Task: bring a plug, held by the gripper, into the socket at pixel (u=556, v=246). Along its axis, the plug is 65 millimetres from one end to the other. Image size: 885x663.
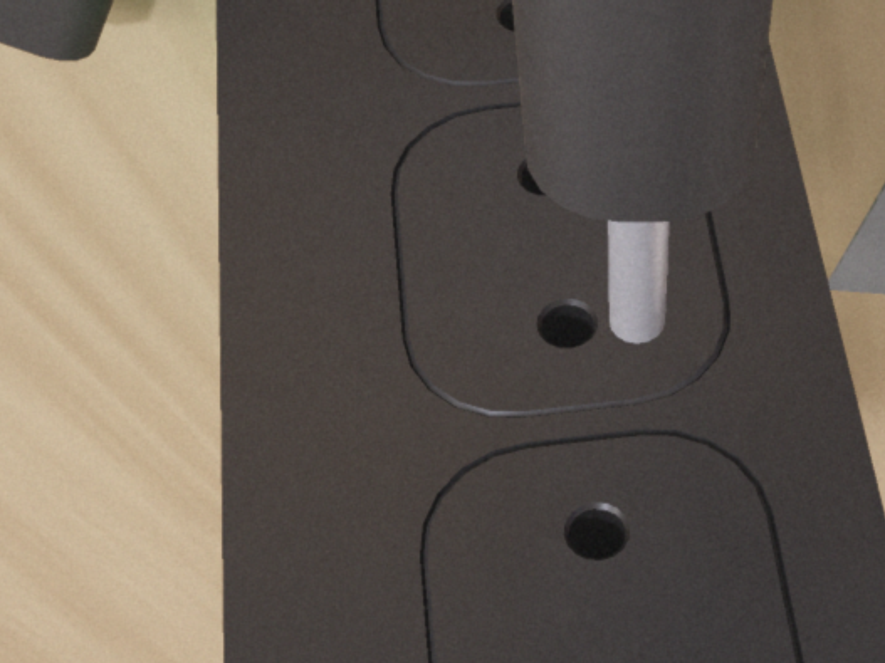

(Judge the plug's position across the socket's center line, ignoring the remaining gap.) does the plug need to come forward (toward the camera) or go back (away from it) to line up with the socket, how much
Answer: back, 15 mm

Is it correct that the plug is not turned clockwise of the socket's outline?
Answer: No

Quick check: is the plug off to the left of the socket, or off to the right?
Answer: It's off to the right.

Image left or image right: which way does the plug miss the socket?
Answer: Image right
